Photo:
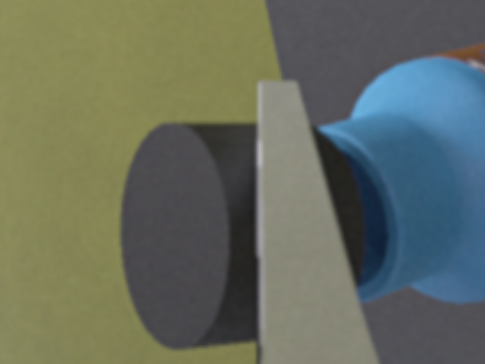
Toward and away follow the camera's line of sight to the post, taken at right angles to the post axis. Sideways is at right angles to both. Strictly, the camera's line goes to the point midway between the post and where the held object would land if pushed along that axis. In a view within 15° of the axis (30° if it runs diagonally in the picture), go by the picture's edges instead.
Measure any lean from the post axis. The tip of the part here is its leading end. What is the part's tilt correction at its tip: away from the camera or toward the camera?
The tip needs 2° away from the camera.
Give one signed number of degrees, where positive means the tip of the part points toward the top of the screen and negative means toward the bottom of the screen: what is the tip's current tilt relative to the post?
-13
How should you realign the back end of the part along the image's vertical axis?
Tilt it down
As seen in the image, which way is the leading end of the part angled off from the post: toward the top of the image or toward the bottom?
bottom
